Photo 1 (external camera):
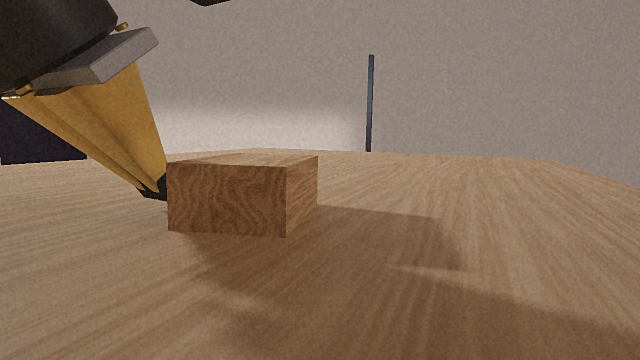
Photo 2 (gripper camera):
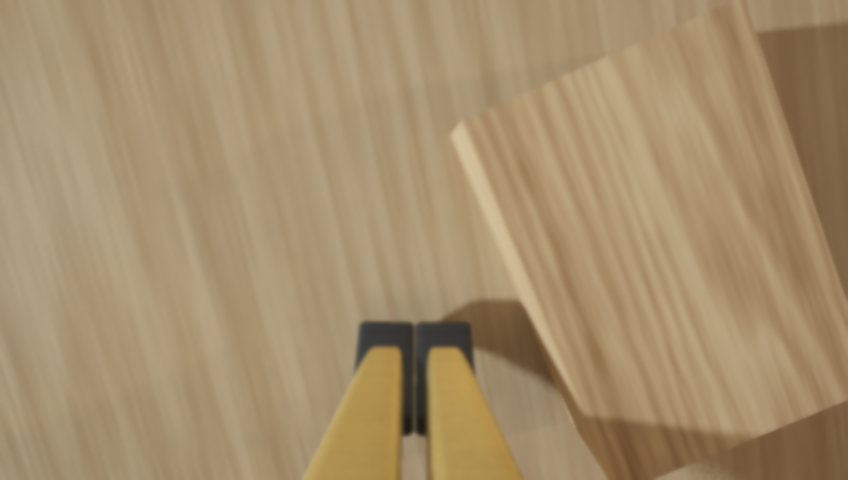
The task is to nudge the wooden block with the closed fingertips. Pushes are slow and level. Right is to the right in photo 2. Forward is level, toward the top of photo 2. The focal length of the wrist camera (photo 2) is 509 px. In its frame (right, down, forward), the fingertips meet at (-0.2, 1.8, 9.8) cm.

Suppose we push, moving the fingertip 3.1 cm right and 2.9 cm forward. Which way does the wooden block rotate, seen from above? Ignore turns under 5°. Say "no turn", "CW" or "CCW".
CW

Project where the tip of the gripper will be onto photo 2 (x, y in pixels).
(581, 178)
